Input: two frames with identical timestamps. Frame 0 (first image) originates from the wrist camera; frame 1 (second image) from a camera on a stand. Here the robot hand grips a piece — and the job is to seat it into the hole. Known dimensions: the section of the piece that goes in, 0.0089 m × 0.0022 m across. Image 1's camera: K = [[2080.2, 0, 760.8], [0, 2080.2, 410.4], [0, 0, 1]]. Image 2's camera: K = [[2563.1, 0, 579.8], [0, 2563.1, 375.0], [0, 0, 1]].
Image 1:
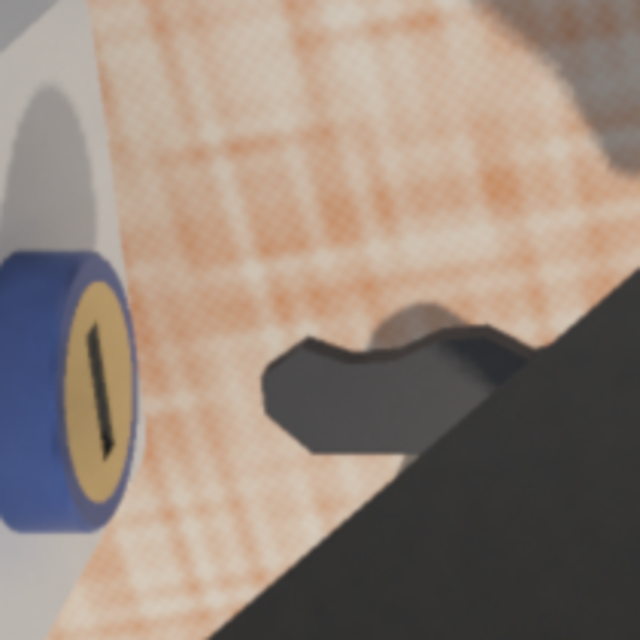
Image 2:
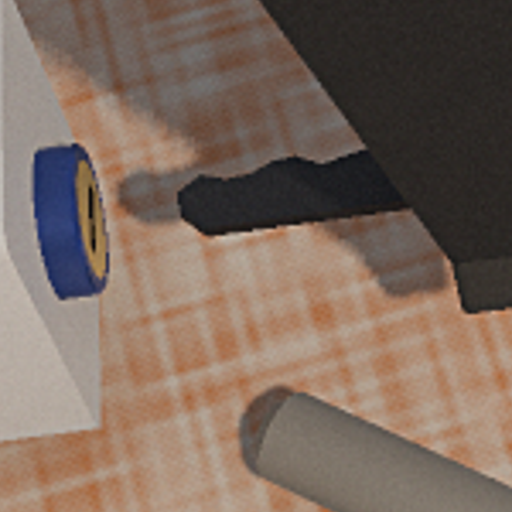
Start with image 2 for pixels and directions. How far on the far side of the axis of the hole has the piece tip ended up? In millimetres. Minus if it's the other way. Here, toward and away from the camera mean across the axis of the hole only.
+0.2

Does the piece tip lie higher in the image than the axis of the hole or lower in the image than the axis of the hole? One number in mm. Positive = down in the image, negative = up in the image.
-0.1
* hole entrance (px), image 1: (100, 392)
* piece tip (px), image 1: (265, 389)
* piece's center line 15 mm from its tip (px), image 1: (487, 388)
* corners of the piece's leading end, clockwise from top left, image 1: (266, 364), (270, 399), (264, 414), (259, 378)
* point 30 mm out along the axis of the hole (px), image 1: (544, 393)
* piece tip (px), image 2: (180, 205)
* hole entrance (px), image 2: (91, 218)
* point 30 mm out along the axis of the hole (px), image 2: (329, 186)
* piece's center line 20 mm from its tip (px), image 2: (338, 183)
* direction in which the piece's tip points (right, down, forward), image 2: [-0.99, 0.14, 0.00]
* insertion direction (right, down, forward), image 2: [-0.99, 0.13, 0.01]
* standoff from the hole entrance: 11.1 mm
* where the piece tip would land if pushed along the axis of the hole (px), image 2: (91, 217)
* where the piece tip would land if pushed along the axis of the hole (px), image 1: (100, 388)

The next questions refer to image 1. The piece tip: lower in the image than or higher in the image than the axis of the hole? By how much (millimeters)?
higher, 0.2 mm
